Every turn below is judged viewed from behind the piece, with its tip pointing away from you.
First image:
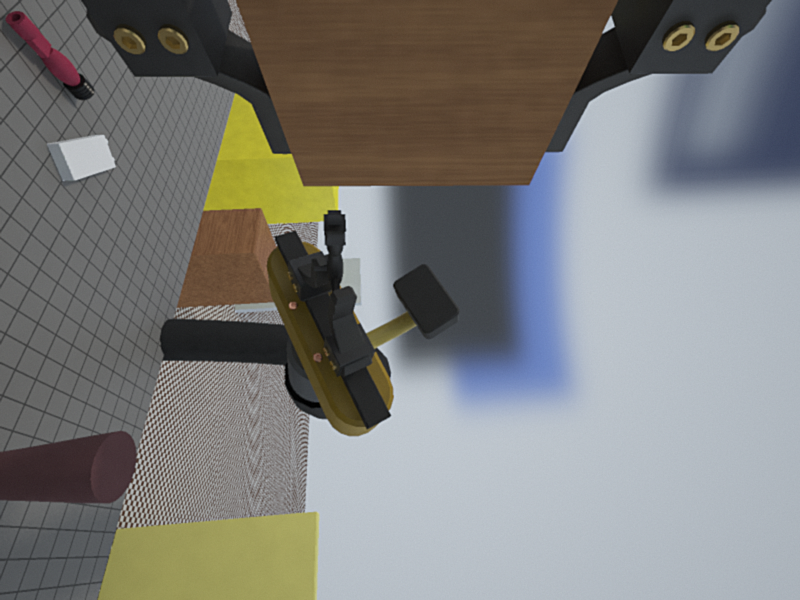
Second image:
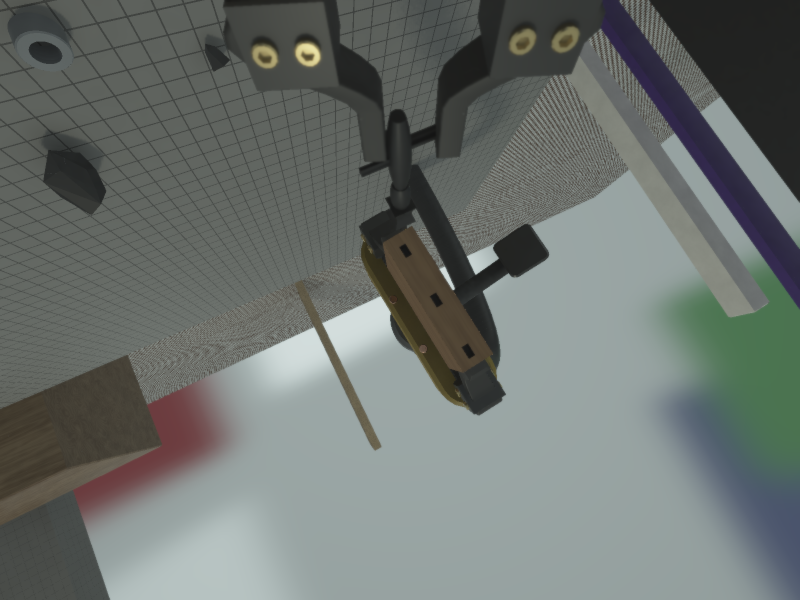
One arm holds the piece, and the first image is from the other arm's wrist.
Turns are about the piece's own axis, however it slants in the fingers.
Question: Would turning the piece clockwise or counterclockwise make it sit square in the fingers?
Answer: clockwise
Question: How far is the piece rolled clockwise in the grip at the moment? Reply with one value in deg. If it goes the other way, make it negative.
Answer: -23
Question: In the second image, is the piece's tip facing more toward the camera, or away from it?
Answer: away
